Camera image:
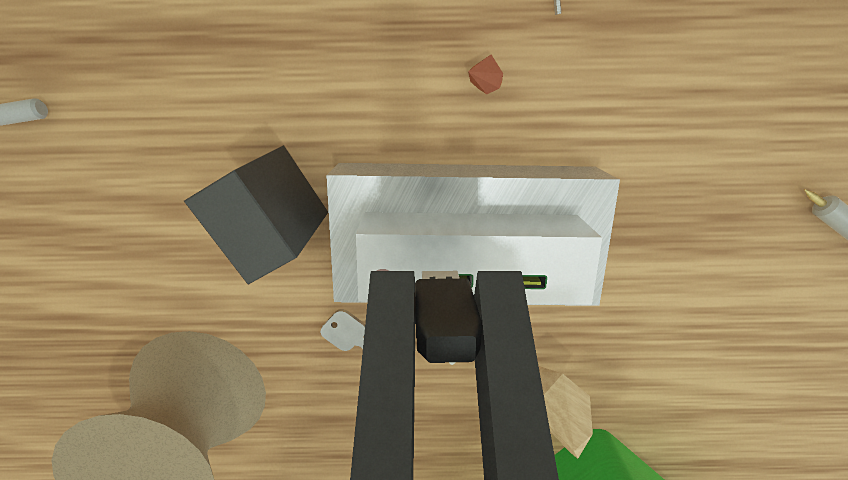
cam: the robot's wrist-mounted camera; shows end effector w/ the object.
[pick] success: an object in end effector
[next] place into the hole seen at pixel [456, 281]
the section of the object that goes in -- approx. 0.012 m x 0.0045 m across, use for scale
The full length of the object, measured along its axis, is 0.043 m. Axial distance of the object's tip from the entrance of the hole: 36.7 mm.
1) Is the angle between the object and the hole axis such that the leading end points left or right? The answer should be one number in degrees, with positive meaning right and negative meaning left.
-2.0
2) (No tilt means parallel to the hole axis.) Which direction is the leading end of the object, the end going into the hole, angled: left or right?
left
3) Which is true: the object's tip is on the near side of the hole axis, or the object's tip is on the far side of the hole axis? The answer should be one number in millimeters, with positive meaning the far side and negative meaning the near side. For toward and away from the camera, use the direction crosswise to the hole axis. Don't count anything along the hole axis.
-20
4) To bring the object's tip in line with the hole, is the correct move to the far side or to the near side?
Far side
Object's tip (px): (439, 276)
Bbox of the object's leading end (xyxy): [421, 270, 457, 283]
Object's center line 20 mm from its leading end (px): (444, 305)
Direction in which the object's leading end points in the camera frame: [-0.03, -0.34, 0.94]
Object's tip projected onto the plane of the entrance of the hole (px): (436, 239)
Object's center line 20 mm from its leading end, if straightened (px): (441, 305)
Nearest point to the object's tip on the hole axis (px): (463, 326)
